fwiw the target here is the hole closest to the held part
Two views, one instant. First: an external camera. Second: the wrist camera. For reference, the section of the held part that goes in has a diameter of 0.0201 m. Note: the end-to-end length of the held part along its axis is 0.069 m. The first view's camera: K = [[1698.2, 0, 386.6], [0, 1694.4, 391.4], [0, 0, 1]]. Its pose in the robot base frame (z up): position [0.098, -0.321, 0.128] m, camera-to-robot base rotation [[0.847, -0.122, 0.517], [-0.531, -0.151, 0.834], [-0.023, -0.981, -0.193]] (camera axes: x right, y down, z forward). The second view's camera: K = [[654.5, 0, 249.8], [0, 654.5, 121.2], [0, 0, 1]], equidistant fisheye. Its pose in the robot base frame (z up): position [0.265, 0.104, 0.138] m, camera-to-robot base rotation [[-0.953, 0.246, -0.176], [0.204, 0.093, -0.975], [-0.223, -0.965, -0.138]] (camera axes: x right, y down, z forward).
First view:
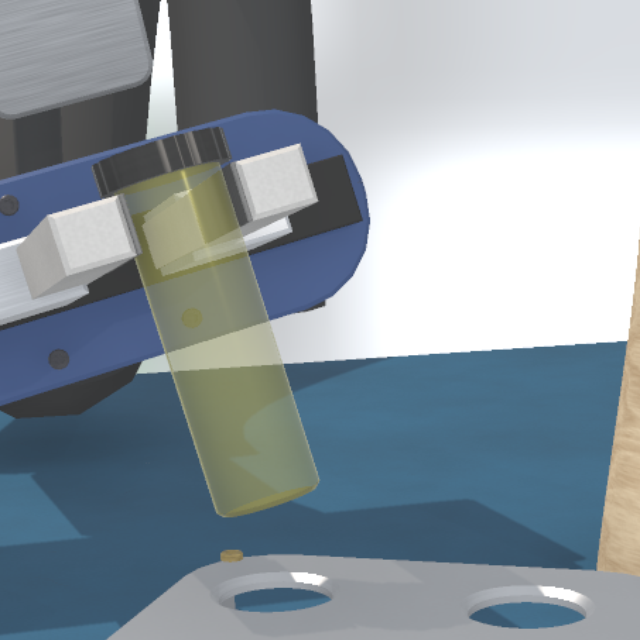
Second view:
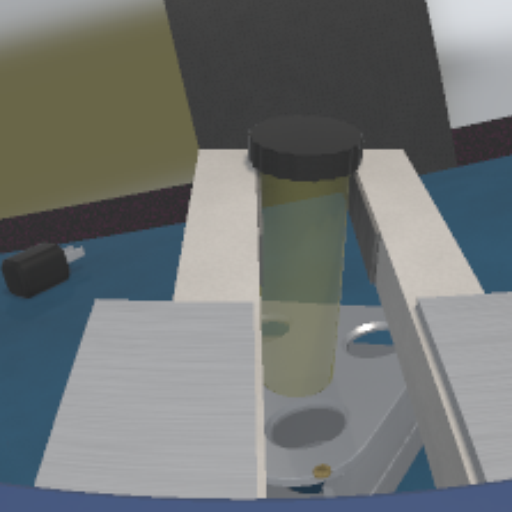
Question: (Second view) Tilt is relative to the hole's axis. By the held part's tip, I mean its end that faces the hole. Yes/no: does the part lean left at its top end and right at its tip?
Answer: no

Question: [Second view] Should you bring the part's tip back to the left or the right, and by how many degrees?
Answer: The right, 12.1°

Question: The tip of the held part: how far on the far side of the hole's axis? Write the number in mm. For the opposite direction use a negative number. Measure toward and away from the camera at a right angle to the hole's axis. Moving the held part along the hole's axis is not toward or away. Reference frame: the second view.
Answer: -1.2

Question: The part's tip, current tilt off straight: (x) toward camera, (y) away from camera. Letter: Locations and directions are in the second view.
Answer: y
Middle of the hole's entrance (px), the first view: (275, 591)
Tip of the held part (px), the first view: (269, 501)
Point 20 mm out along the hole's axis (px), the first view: (271, 488)
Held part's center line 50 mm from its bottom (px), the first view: (187, 245)
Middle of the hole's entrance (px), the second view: (306, 422)
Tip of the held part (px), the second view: (295, 374)
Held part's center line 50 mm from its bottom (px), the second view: (303, 209)
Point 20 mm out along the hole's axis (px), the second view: (292, 363)
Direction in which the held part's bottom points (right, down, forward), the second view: [0.00, 0.94, 0.33]
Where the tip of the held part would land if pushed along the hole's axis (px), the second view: (307, 424)
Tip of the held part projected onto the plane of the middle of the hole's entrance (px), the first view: (273, 589)
